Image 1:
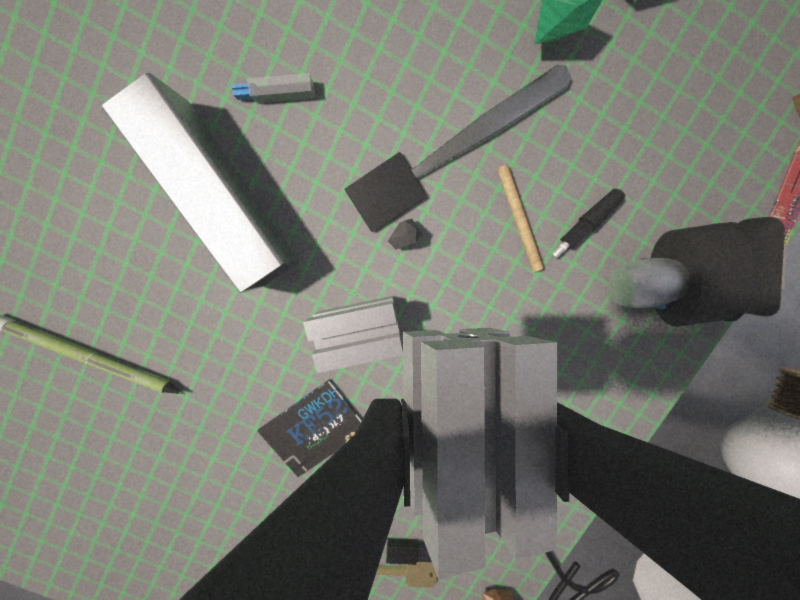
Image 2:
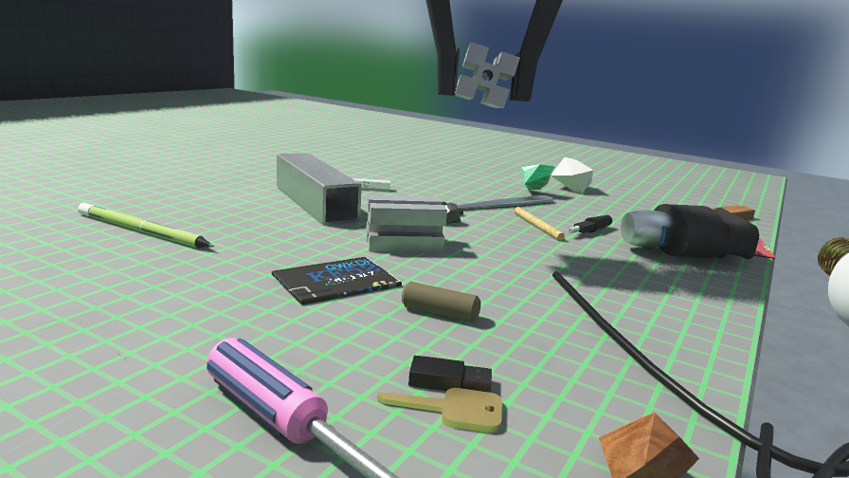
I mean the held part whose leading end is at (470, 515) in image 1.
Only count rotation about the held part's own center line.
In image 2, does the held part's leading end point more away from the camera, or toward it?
Toward
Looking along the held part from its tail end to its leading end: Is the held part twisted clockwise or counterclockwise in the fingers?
Counterclockwise
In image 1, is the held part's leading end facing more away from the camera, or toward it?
Away
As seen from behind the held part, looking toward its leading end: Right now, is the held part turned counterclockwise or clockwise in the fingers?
Counterclockwise
